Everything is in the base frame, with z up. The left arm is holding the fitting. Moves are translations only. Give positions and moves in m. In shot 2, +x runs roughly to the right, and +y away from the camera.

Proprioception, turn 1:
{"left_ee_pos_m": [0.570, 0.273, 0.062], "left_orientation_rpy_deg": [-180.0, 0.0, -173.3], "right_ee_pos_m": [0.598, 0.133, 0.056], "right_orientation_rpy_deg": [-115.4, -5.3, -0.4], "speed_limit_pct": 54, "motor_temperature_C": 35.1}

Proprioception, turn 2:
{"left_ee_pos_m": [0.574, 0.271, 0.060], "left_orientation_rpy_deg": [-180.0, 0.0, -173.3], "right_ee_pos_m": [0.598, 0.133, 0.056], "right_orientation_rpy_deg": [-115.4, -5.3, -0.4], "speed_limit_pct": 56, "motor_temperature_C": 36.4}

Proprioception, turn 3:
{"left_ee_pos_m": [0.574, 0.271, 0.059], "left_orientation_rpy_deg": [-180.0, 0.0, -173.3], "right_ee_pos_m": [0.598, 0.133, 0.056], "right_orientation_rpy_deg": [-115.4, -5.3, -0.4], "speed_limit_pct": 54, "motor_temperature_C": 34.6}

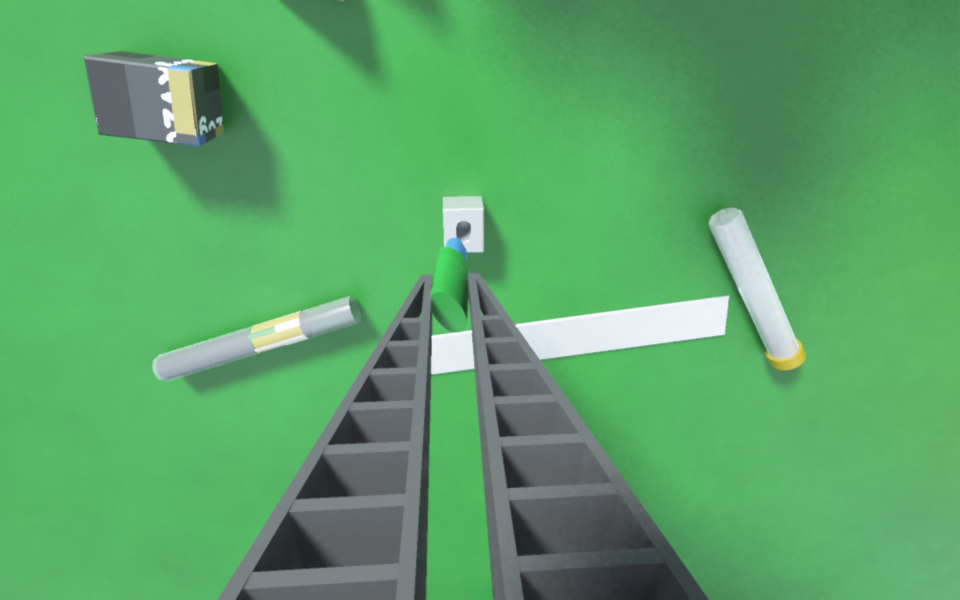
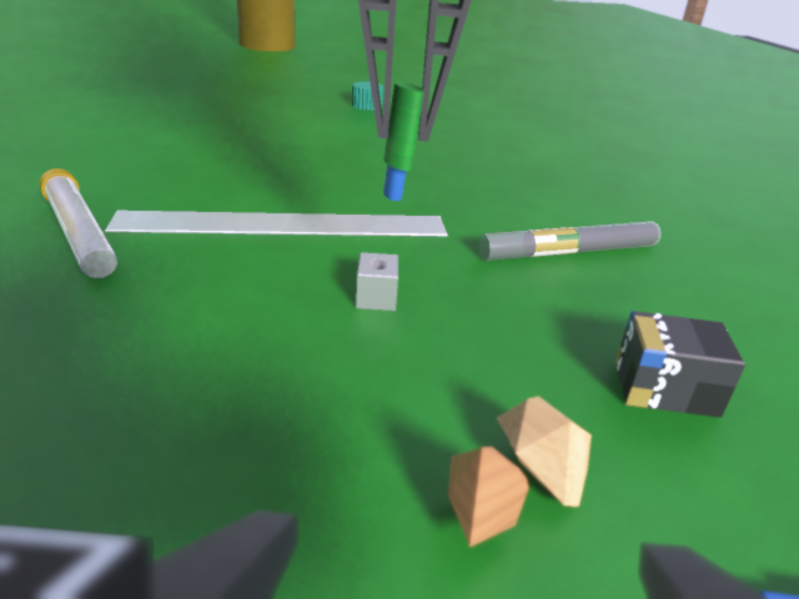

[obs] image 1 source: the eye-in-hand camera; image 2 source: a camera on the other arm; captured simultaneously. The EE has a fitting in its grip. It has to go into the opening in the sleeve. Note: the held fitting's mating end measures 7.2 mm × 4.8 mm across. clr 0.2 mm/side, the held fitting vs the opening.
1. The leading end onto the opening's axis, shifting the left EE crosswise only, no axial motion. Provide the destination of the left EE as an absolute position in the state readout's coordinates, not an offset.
[0.570, 0.276, 0.059]
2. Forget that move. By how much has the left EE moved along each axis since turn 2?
[0.000, 0.000, -0.001]
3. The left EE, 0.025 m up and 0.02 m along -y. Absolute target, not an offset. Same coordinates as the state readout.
[0.574, 0.251, 0.084]
